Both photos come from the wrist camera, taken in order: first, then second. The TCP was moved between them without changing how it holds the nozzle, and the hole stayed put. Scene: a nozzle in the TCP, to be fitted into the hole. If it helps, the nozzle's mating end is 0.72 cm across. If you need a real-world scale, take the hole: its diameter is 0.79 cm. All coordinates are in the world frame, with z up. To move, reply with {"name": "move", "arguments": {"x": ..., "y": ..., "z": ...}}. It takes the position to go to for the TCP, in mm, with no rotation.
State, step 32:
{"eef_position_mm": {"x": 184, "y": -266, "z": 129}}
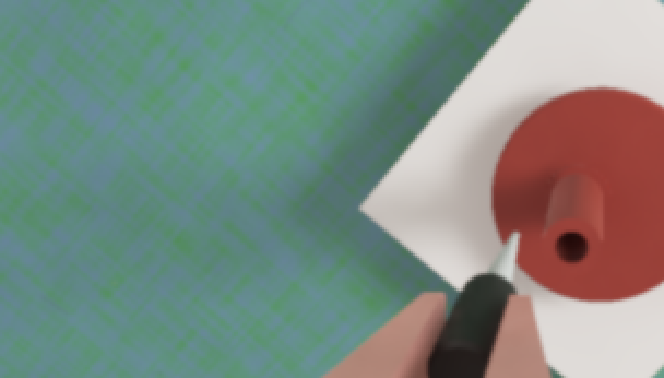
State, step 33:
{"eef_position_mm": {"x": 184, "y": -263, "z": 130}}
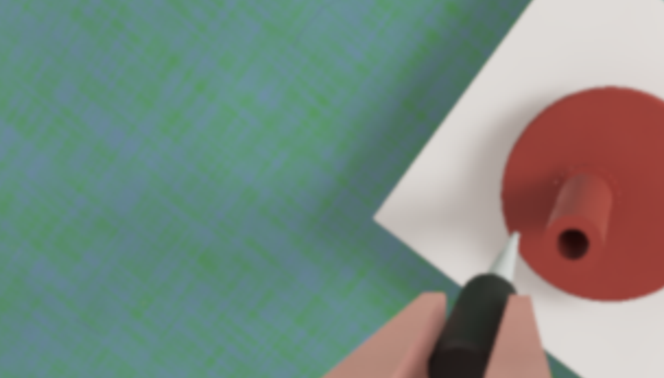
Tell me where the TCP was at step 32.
{"x": 184, "y": -266, "z": 129}
